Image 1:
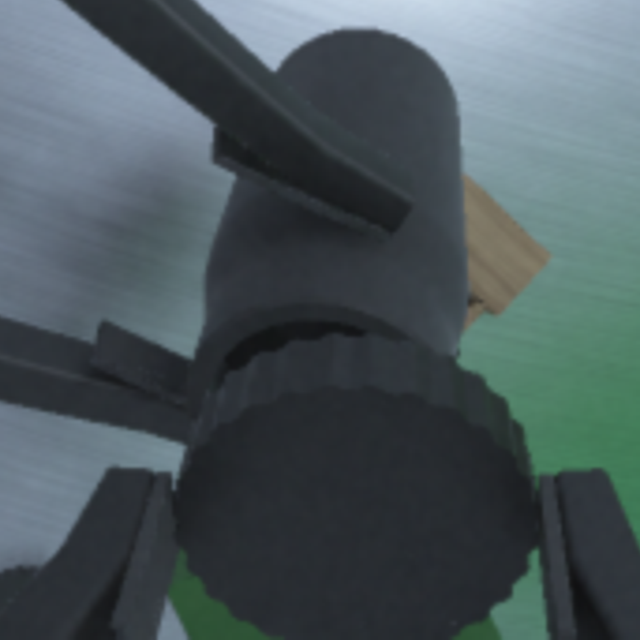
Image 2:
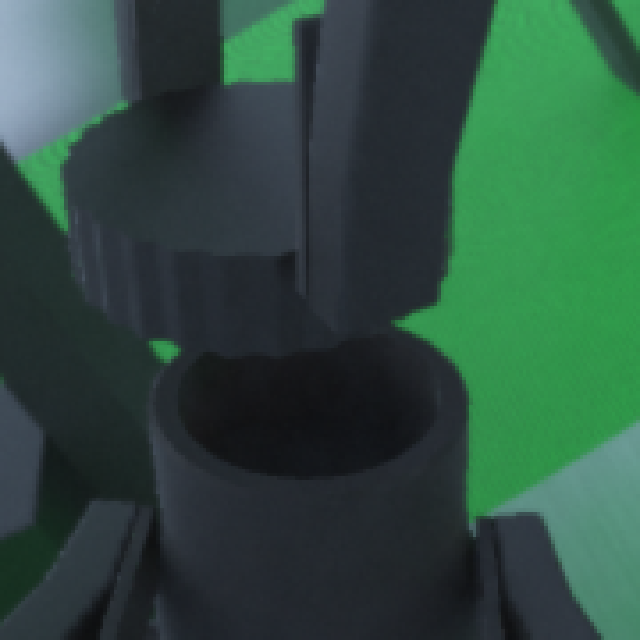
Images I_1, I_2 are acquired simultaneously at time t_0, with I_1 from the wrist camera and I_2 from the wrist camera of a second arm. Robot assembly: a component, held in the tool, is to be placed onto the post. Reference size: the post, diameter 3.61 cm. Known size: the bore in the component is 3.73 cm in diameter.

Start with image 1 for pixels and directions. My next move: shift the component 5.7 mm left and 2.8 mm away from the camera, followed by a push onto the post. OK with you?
Yes. It's already straight, so go ahead.
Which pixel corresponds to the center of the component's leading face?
[358, 474]
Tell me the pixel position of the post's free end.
[319, 412]
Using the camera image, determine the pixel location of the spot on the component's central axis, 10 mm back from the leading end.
[355, 522]
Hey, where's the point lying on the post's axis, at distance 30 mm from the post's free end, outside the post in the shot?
[299, 548]
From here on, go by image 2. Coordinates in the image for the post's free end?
[308, 394]
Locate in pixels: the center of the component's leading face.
[261, 249]
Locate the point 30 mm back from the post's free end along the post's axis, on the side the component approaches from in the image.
[298, 168]
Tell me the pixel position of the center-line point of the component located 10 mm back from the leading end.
[256, 170]
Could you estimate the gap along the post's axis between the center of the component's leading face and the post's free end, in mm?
17.3 mm
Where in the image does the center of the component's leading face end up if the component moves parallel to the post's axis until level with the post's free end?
[269, 371]
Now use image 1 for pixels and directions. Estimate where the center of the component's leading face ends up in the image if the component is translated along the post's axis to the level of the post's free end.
[364, 401]
